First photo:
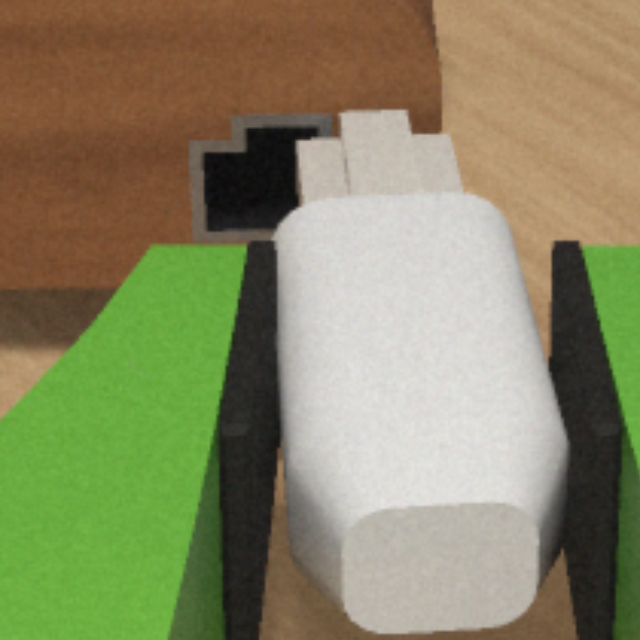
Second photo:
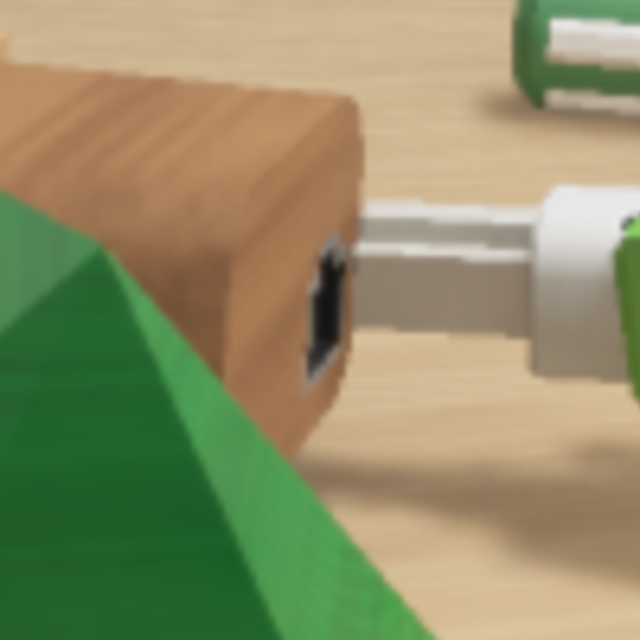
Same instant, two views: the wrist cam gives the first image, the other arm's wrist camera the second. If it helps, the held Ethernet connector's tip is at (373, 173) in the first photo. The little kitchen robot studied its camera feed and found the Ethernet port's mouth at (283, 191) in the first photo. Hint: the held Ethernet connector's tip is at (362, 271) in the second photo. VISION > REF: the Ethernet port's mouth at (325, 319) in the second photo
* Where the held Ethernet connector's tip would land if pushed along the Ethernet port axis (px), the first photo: (372, 163)
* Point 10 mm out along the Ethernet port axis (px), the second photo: (444, 332)
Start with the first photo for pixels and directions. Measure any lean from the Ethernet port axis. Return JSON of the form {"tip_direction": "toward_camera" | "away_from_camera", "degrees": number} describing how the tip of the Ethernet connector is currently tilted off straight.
{"tip_direction": "away_from_camera", "degrees": 2}
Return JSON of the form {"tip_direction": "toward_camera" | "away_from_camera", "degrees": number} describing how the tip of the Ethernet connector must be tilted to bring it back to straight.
{"tip_direction": "toward_camera", "degrees": 2}
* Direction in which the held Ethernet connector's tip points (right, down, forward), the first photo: [-0.09, -0.50, 0.86]
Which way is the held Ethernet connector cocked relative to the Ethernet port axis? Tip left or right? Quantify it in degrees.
3 degrees left
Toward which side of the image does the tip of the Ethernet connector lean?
Left
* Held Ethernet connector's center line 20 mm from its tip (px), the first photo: (397, 315)
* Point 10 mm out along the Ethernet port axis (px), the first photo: (282, 263)
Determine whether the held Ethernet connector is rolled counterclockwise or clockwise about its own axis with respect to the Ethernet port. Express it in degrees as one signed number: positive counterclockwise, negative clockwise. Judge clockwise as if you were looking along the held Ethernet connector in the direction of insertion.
1
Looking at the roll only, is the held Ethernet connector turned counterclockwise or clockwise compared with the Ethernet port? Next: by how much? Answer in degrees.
1 degree counterclockwise
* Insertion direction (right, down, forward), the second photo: [-0.98, -0.12, 0.17]
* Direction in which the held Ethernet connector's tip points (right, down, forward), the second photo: [-0.99, -0.07, 0.13]
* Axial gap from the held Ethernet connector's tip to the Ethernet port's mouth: 1.4 mm
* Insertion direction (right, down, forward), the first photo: [-0.04, -0.54, 0.84]
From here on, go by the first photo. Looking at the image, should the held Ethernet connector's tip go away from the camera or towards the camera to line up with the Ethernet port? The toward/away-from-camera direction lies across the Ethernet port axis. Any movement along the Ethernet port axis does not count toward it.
Away
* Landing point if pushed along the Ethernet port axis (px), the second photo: (345, 269)
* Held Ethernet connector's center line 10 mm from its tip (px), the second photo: (480, 278)
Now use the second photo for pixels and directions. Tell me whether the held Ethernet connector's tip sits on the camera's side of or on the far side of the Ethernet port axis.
Far side
